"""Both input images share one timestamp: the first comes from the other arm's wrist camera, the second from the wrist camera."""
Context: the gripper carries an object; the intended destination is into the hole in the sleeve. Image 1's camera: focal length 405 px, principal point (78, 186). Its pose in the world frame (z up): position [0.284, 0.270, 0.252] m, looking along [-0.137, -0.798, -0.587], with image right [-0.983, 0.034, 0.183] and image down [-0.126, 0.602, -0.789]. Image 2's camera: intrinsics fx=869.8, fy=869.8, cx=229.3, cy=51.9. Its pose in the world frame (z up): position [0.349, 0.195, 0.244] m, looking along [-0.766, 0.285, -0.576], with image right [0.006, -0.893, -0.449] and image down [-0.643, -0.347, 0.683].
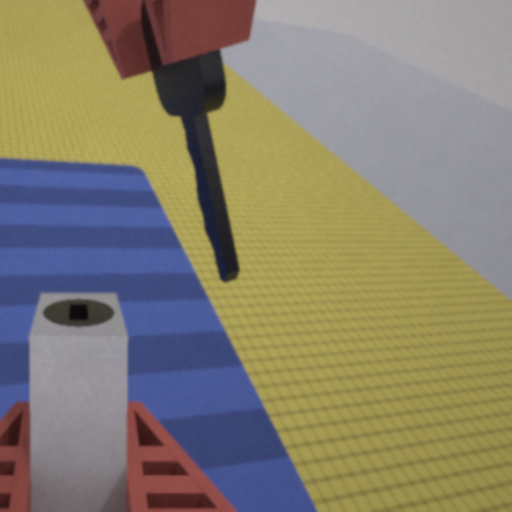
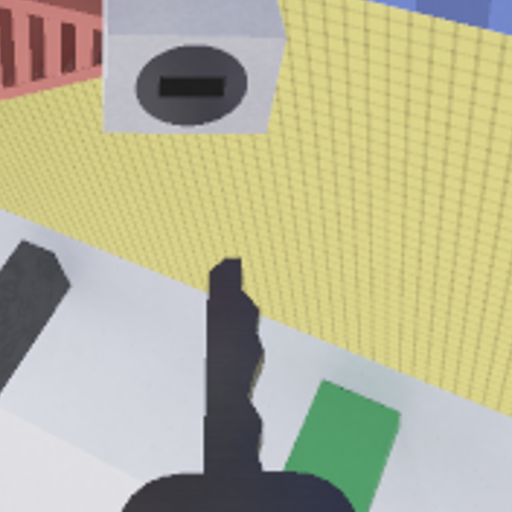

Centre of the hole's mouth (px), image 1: (78, 311)
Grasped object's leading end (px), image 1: (228, 279)
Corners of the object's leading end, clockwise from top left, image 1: (219, 279), (231, 275), (236, 279), (224, 283)
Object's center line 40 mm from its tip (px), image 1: (184, 77)
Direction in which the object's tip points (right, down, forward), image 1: [0.27, 0.94, 0.20]
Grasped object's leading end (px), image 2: (233, 264)
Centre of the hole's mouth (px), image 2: (191, 87)
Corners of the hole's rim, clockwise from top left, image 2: (159, 76), (226, 76), (222, 97), (157, 97)
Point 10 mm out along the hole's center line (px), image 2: (199, 153)
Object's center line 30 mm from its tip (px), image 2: (236, 455)
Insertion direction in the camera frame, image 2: [-0.11, -0.67, 0.74]
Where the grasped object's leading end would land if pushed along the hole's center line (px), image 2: (230, 243)
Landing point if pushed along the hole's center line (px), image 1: (227, 296)

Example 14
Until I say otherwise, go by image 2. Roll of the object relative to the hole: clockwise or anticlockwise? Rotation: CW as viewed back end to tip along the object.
Anticlockwise

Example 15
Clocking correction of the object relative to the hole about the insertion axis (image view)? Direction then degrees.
CW 7 deg

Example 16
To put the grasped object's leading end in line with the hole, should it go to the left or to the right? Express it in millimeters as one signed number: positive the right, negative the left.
-2.5

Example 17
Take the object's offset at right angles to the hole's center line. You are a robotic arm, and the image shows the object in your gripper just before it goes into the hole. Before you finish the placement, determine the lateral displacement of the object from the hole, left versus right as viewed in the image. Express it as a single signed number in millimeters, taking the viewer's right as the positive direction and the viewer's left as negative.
+2.5 mm

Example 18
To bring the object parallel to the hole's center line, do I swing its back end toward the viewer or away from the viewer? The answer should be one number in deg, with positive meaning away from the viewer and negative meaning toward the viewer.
17

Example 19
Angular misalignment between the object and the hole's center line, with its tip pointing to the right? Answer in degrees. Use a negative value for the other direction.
4

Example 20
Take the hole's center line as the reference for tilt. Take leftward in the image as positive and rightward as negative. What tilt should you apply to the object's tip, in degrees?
4°

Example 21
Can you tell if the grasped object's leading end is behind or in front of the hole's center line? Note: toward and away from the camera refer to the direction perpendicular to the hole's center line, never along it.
Behind

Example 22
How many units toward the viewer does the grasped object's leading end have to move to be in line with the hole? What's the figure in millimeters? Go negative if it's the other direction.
30.6

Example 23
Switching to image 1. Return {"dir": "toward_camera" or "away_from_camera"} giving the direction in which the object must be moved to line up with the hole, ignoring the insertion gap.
{"dir": "toward_camera"}

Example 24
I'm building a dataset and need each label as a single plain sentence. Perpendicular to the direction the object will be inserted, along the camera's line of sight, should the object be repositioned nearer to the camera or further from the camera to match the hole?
It should be repositioned nearer to the camera.

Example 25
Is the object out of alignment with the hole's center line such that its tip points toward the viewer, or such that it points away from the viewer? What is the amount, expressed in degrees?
Away, 11°

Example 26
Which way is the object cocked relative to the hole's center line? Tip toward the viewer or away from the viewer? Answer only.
Away
